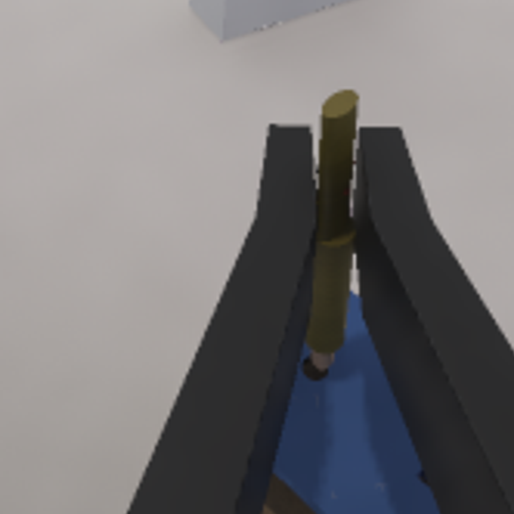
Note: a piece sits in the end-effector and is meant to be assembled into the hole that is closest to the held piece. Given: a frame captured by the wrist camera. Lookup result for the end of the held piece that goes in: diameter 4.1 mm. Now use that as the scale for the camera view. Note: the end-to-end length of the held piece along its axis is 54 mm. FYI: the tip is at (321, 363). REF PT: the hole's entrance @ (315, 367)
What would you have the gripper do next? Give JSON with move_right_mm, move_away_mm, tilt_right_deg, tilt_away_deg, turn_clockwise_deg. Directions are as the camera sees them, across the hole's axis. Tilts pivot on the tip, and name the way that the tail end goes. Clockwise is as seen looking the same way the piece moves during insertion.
{"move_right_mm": -1.0, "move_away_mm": -1.0, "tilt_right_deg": 3, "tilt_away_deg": 0, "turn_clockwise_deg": 0}
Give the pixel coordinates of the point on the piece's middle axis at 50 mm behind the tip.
(338, 124)
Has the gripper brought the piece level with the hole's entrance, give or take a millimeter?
yes
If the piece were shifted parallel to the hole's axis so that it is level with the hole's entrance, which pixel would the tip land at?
(321, 364)
